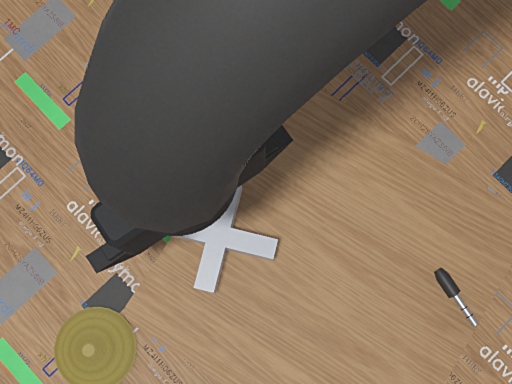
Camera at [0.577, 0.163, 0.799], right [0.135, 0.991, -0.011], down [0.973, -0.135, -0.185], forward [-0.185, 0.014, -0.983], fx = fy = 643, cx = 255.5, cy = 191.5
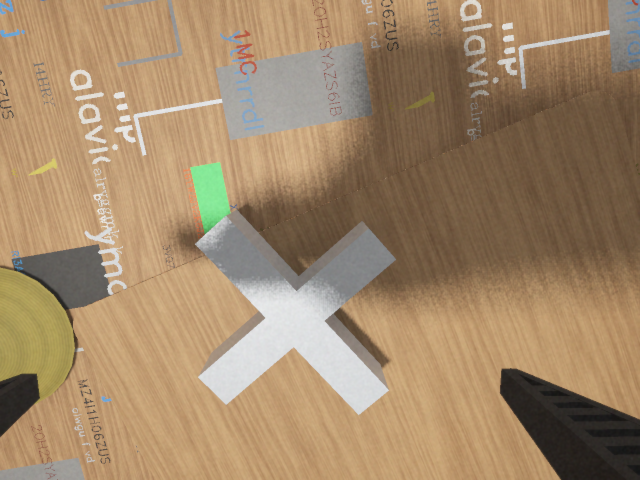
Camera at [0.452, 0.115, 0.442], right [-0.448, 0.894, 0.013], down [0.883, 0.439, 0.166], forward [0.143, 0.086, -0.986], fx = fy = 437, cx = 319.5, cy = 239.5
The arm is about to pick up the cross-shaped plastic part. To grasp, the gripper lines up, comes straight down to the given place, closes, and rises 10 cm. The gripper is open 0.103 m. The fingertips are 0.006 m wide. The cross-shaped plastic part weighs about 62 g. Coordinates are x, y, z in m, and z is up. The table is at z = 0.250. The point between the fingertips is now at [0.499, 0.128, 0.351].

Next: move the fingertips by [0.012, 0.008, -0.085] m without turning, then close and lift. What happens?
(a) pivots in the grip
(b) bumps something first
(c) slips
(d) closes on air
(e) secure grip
e

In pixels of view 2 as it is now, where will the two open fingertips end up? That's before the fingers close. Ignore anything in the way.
[173, 317] and [417, 315]

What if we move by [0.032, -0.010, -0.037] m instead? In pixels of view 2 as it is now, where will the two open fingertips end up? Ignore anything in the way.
[46, 400] and [374, 396]

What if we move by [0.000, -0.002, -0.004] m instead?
[40, 373] and [485, 368]
